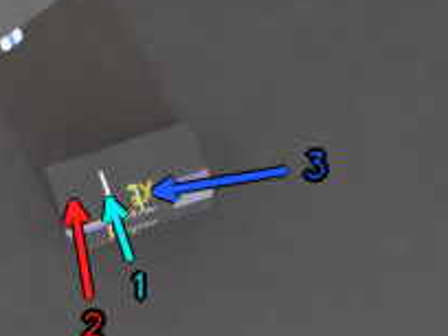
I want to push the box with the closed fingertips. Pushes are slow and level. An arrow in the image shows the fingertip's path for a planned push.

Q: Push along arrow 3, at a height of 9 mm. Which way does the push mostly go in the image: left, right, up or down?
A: left

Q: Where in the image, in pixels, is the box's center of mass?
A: (130, 188)

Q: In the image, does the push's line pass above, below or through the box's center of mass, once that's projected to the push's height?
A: Through it

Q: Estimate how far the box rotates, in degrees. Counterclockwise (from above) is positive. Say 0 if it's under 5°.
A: 0
